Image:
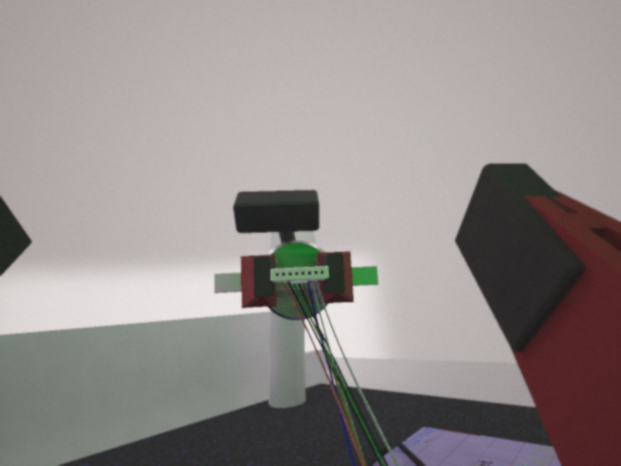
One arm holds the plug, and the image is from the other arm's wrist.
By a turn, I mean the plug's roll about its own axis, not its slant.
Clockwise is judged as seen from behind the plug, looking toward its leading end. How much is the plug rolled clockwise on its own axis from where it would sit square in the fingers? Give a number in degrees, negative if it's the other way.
0
